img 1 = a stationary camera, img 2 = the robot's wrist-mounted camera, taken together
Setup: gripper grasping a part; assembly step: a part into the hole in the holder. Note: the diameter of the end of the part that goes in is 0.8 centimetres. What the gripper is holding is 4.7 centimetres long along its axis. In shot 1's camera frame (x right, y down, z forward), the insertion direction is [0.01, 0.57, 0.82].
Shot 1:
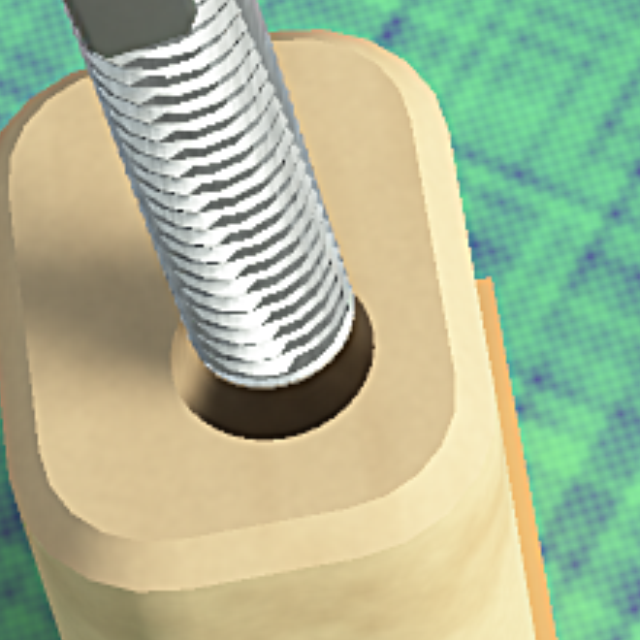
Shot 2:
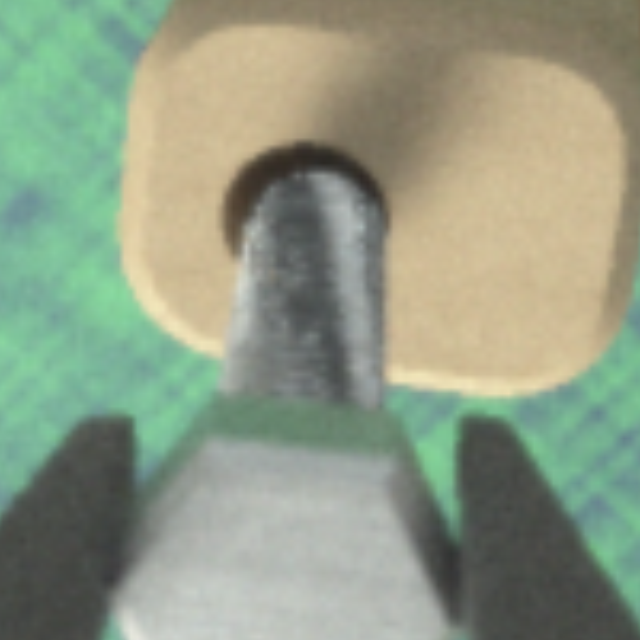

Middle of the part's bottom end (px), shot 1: (273, 321)
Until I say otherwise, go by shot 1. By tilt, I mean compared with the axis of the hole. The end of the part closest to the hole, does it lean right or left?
It leans right.
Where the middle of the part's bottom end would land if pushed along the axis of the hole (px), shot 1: (276, 335)
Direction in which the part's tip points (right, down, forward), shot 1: [0.08, 0.60, 0.80]
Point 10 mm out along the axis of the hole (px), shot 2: (287, 288)
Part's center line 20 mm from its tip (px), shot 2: (305, 361)
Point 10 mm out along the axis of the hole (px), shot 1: (246, 240)
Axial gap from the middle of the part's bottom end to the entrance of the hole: 1 mm
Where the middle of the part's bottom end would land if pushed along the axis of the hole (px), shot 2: (318, 228)
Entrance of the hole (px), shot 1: (272, 350)
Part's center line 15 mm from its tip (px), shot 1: (209, 140)
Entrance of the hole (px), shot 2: (305, 222)
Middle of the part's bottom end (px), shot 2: (316, 237)
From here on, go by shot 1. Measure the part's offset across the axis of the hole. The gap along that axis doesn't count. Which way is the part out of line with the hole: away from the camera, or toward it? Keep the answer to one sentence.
It is out of line away from the camera.
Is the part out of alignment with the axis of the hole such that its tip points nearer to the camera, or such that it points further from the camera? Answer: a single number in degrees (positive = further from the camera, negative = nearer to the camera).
-3
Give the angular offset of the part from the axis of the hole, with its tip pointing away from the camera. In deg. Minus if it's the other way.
-3
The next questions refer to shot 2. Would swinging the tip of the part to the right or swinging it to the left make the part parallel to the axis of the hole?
Right
